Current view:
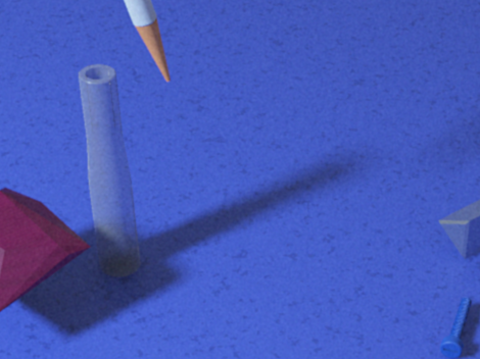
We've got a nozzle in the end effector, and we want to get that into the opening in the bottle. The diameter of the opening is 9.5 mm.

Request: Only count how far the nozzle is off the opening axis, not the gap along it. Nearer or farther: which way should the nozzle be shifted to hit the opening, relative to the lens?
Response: Farther
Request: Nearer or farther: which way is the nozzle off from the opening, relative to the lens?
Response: Nearer
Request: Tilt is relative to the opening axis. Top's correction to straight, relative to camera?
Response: 3° toward the camera.
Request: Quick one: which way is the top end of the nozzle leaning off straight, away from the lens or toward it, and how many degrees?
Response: Away from the lens, 3°
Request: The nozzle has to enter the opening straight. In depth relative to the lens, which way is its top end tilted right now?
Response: Away from the lens
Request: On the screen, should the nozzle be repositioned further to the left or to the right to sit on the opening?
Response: It should be repositioned further to the left.
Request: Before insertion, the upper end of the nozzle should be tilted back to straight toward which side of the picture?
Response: Right
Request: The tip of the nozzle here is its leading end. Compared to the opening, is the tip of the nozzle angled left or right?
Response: Right.
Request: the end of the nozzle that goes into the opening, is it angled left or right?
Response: right
